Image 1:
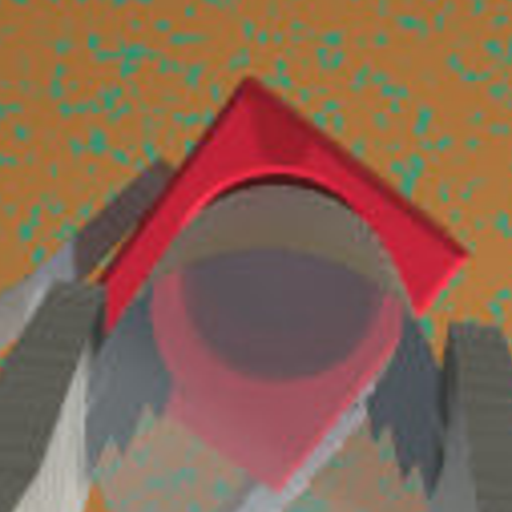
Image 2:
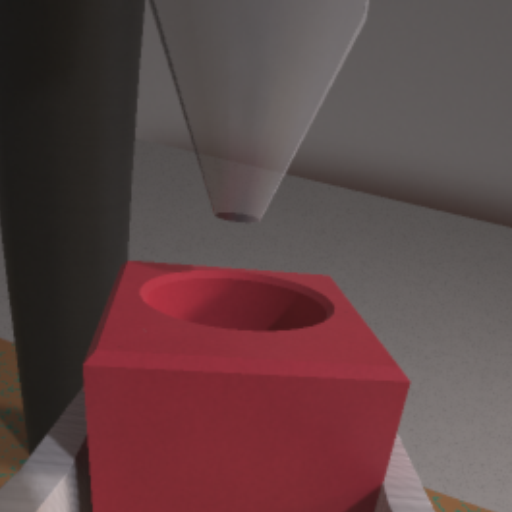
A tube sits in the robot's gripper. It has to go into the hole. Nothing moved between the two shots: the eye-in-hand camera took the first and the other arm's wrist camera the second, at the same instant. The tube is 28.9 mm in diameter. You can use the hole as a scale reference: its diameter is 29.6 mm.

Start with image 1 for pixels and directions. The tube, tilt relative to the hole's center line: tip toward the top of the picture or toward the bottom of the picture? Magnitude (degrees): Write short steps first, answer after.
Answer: Tip at (280, 272)
50 mm back along its center line: (272, 365)
If it were straight, that would be at (270, 355)
The difference has a component of 9.7 px toward the bottom of the picture
At about 10.22 px/mm, that's 9.7 / 10.22 = 0.9 mm
Its tail end leans asin(0.9 / 50) = 1° that way, so its tip points toward the top of the picture
Answer: 1 deg up
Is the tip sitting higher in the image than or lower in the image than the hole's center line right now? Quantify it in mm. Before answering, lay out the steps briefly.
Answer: Tip at (280, 272), hole at (278, 276)
Gap along the axis ≈ 11.6 mm
Pushed straight in, it lands at (282, 259)
Its miss has a component of 16.9 px toward the top of the picture
Scale that way ≈ 6.83 px/mm
Offset = 16.9 / 6.83 = 2.5 mm
Answer: 2.5 mm higher
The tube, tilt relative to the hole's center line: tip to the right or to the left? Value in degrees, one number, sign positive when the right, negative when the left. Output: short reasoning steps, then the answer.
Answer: Tip at (280, 272)
50 mm back along its center line: (272, 365)
If it were straight, that would be at (270, 355)
The difference has a component of 2.0 px to the right
At about 10.5 px/mm, that's 2.0 / 10.5 = 0.2 mm
Its tail end leans asin(0.2 / 50) = 0° that way
Answer: 0
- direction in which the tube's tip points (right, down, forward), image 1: [-0.01, -0.28, 0.96]
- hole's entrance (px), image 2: (238, 296)
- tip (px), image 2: (237, 217)
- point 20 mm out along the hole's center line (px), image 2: (249, 159)
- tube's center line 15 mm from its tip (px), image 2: (247, 104)
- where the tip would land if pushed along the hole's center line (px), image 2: (231, 292)
